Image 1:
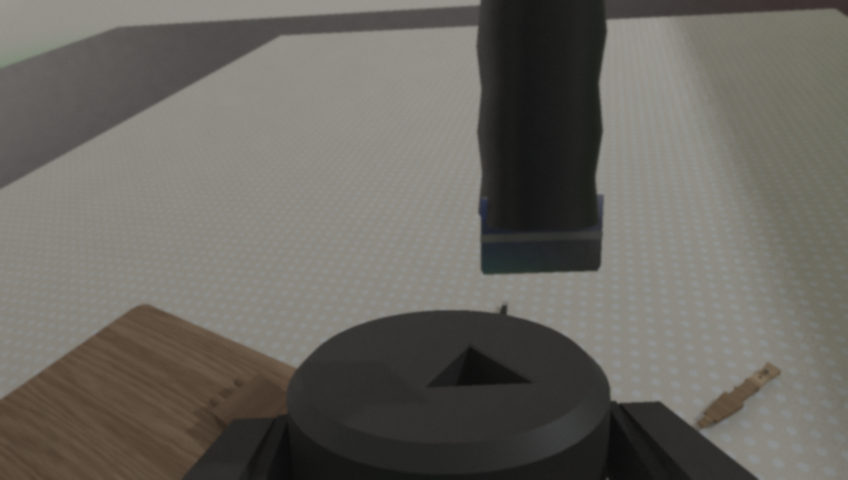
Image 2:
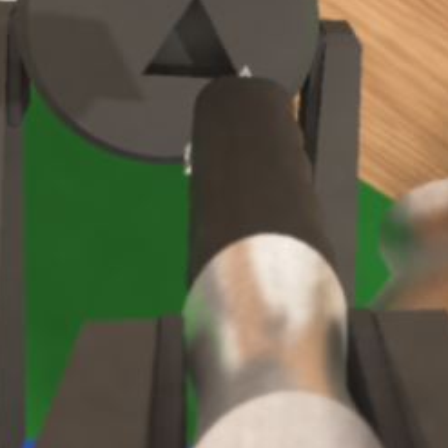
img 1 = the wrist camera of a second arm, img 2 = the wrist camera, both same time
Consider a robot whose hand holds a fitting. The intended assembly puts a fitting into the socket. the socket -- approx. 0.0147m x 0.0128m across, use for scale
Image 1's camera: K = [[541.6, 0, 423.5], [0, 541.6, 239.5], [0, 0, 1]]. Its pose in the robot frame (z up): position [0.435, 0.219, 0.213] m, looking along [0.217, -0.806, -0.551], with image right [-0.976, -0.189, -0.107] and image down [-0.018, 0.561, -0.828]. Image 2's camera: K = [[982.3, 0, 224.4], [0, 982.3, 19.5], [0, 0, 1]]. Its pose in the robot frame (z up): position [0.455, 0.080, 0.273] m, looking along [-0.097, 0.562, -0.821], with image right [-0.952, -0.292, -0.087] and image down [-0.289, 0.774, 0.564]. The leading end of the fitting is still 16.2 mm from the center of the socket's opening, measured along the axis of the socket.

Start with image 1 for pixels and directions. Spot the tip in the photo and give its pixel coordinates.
[533, 264]

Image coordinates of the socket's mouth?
[475, 369]

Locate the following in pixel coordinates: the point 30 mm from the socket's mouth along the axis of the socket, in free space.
[473, 151]

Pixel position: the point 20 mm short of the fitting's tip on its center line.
[536, 97]

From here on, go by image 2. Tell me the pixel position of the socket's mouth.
[192, 50]

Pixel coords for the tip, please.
[240, 121]

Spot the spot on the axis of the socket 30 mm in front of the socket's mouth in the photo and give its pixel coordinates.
[190, 121]

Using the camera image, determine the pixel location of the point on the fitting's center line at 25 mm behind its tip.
[248, 201]

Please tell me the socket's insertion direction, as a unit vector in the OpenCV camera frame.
[-0.02, -0.25, 0.97]

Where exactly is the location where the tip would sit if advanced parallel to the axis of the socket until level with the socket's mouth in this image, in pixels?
[236, 84]

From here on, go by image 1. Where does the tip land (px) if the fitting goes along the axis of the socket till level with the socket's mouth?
[532, 383]

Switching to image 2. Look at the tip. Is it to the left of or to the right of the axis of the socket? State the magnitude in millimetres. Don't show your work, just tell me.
6.3 mm right

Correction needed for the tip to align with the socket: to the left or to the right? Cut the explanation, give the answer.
left

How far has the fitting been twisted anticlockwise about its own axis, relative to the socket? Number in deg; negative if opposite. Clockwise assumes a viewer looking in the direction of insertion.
-1.0

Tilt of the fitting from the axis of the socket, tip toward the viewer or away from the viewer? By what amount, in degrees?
0.0 degrees

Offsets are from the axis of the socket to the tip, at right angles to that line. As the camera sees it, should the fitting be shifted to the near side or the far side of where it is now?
the near side

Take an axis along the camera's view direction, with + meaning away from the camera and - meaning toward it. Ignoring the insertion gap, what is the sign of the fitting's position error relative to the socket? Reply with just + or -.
+

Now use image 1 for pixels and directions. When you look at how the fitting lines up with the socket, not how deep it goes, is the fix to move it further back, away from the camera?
Yes
